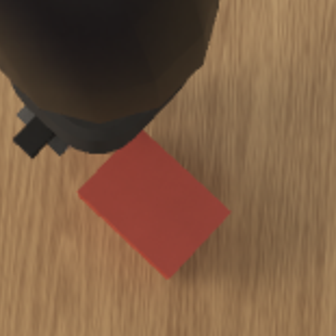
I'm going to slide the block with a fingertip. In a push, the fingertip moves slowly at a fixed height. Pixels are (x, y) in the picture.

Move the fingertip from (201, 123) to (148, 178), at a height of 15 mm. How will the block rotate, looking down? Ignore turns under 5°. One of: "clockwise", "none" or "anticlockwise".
anticlockwise
